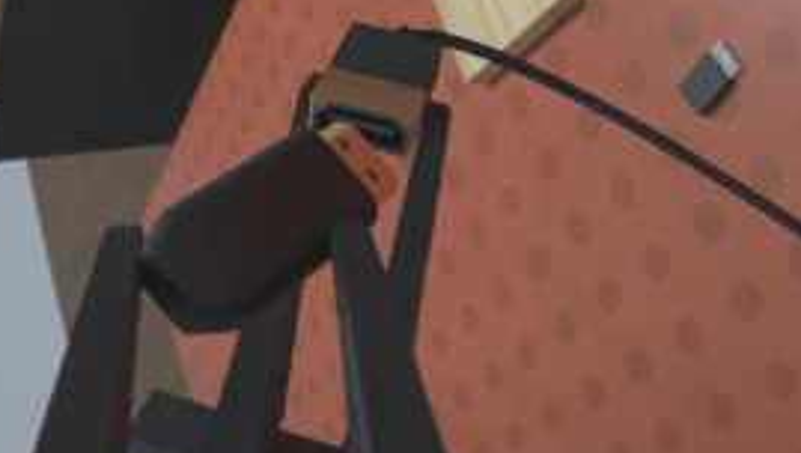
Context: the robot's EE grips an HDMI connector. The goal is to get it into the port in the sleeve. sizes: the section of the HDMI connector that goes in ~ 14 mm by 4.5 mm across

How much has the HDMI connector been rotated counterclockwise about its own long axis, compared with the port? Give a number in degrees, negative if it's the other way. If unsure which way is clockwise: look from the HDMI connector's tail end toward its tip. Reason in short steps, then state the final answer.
Across its tip, its midline runs from (336, 122) to (397, 191)
Matched to the port, that would run from (330, 137) to (405, 176)
So it's rolled about 26° clockwise
=> -26
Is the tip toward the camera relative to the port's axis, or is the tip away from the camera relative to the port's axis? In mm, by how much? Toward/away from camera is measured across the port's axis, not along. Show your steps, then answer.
Tip at (367, 156), port at (360, 127)
Gap along the axis ≈ 12.3 mm
Pushed straight in, it lands at (384, 116)
Its miss has a component of 20.2 px toward the camera
Scale that way ≈ 5.1 px/mm
Offset = 20.2 / 5.1 = 4.0 mm
=> Toward, 4.0 mm
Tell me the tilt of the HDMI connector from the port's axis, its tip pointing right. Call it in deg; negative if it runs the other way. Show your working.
Tip at (367, 156)
30 mm back along its center line: (235, 247)
If it were straight, that would be at (312, 282)
The difference has a component of 85.0 px left
At about 7.76 px/mm, that's 85.0 / 7.76 = 11.0 mm
Its tail end leans asin(11.0 / 30) = 22° that way, so its tip points right
=> 22
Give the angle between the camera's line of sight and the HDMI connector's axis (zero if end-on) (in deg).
44°
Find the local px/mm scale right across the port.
6.1
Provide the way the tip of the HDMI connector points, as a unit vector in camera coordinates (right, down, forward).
[0.64, -0.43, 0.64]
